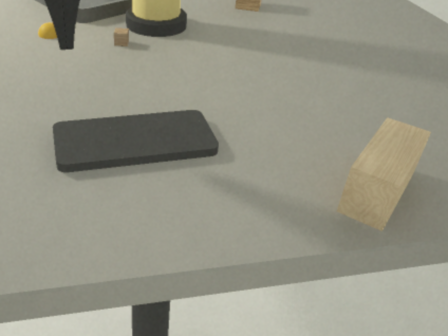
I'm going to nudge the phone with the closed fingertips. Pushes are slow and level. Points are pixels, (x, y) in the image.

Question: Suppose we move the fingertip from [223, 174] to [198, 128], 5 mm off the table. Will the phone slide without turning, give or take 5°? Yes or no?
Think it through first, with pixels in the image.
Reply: In the image, it goes mostly up.
The center of mass is at [134, 138].
The push's line passes right of the center of mass.
Pushing up, right of the center of mass, turns it counterclockwise.
Answer: No
